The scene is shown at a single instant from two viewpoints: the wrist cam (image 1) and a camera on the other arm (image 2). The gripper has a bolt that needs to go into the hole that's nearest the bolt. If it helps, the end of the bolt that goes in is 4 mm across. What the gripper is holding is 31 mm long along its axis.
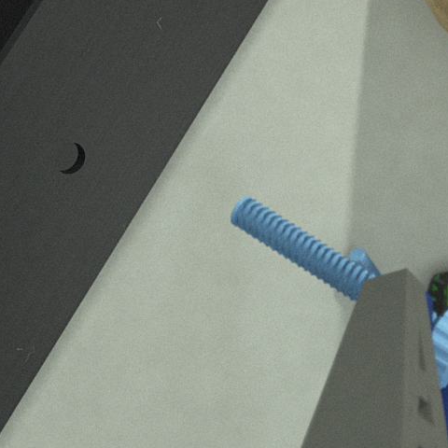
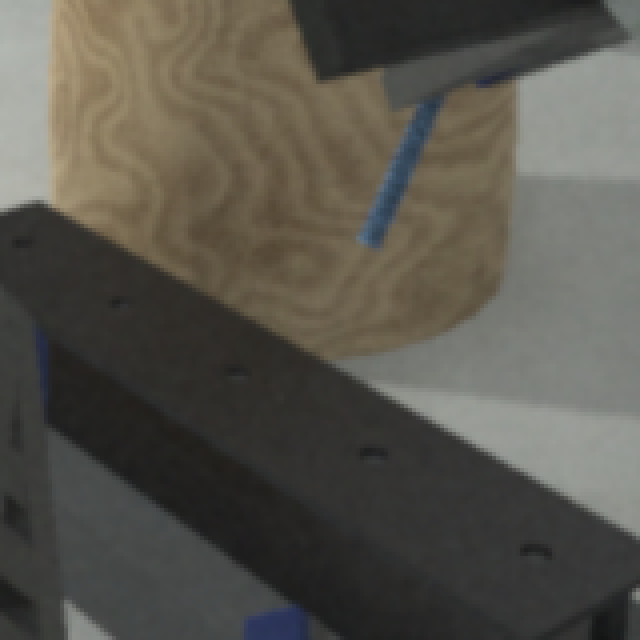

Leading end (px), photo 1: (240, 209)
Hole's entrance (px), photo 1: (70, 158)
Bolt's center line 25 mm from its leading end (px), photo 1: (418, 322)
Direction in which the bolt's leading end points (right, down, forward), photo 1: [-0.83, -0.50, 0.24]
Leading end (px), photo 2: (369, 244)
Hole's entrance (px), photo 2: (373, 454)
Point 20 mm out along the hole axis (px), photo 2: (378, 339)
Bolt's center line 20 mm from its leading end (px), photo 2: (425, 115)
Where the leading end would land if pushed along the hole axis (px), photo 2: (361, 444)
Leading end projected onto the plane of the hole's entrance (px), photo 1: (86, 139)
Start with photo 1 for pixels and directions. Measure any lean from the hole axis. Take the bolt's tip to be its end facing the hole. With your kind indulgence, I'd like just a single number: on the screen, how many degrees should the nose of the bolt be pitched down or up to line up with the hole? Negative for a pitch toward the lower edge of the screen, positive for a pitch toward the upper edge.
-7°
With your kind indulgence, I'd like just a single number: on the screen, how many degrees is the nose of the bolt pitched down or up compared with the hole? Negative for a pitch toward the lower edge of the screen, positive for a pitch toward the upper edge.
+7°
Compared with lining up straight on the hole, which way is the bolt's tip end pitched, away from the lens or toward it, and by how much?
Toward the lens, 25°
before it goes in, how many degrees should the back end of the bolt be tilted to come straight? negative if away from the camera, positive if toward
+25°
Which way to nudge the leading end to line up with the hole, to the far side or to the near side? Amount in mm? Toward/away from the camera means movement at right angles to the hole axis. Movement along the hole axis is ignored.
Near side, 1 mm
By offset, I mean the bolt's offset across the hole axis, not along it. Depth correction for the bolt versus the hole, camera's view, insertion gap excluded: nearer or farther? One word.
nearer
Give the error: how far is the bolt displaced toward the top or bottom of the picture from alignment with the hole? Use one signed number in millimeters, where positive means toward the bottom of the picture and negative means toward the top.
-3 mm
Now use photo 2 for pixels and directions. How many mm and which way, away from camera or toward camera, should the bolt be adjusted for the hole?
3 mm toward the camera.
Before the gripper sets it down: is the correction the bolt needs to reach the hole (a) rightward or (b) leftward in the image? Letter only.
a
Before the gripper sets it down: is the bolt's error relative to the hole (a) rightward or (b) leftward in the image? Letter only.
b
